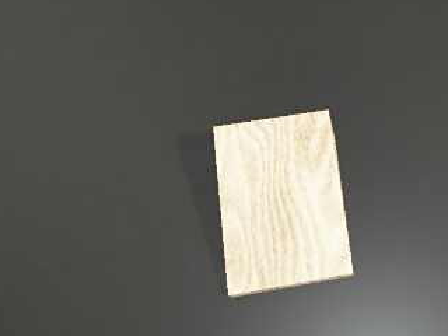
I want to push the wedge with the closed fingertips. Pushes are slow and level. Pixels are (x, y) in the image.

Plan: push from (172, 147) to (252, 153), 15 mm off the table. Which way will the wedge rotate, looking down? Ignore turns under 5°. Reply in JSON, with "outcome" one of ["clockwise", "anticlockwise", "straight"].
{"outcome": "clockwise"}

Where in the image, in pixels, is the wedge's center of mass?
(282, 185)
